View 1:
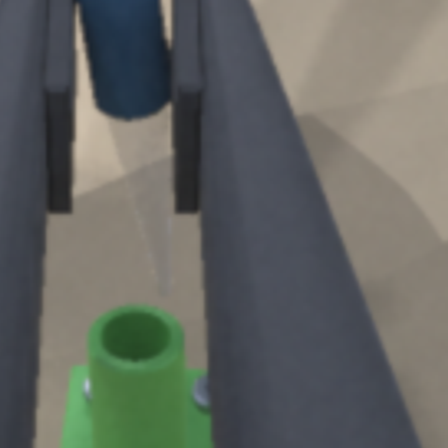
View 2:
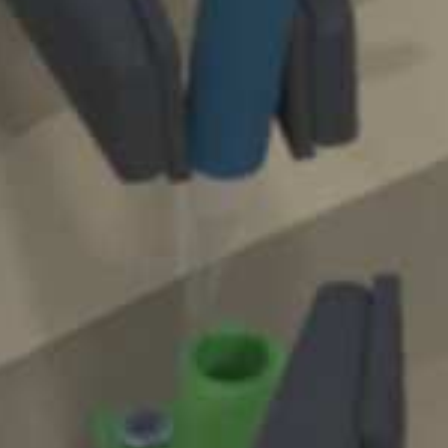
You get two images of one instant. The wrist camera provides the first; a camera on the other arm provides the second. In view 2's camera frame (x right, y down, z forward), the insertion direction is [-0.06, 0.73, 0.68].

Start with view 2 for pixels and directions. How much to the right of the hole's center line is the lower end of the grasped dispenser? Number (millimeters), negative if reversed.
-4
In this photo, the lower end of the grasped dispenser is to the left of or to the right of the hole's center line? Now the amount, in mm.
4 mm left
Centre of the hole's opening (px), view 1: [135, 336]
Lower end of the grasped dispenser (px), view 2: [196, 320]
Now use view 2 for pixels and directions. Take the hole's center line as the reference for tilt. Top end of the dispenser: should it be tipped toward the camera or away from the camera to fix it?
away
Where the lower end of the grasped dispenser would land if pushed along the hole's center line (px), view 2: [199, 364]
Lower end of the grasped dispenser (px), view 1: [166, 293]
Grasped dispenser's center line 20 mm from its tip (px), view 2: [217, 185]
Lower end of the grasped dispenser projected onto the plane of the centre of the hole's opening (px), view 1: [167, 334]
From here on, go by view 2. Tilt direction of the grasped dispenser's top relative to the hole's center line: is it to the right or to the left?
Right
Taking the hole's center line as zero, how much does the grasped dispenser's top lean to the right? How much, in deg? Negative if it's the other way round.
8
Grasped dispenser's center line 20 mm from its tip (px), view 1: [141, 138]
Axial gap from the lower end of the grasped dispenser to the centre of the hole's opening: 6 mm
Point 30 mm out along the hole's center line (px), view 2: [221, 133]
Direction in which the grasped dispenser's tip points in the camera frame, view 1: [0.15, 0.89, 0.44]
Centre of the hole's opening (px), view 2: [231, 357]
